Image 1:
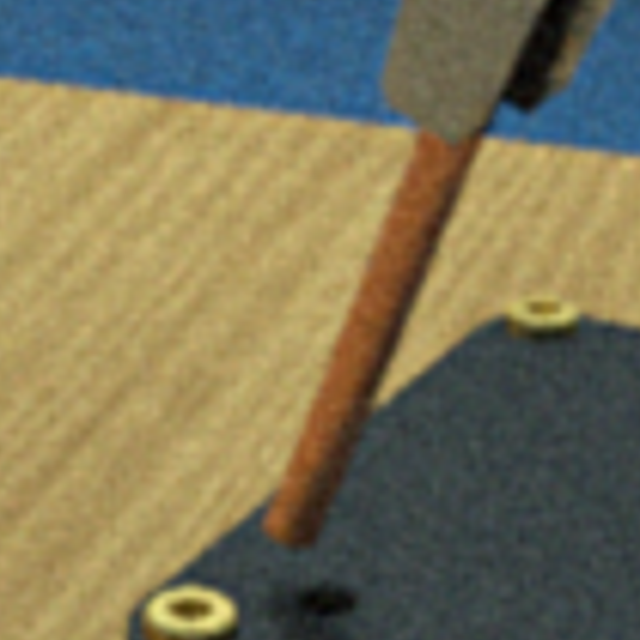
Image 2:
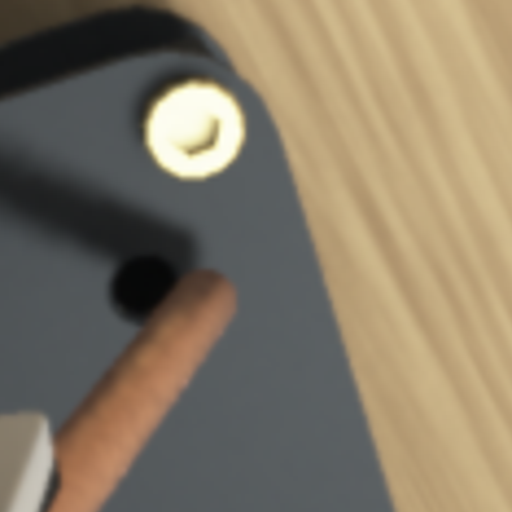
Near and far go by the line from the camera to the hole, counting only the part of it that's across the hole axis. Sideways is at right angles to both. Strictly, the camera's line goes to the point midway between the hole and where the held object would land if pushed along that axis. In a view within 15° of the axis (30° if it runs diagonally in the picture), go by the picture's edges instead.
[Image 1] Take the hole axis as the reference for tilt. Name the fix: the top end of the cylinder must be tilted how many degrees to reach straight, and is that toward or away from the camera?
15 degrees away from the camera
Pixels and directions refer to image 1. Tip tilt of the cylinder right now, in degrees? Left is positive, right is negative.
+15°
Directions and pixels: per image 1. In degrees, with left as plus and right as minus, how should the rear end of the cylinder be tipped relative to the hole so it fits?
+15°
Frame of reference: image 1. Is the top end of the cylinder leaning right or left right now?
Right
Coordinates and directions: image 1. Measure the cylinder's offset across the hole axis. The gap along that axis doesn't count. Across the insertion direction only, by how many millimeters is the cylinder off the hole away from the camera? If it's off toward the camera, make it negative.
+2 mm
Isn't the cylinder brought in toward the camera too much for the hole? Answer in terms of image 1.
No
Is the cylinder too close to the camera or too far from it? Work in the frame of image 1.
Too far
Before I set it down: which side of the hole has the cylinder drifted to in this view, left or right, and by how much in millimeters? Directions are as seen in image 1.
Left, 3 millimeters
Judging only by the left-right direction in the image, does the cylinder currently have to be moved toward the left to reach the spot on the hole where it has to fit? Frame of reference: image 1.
No
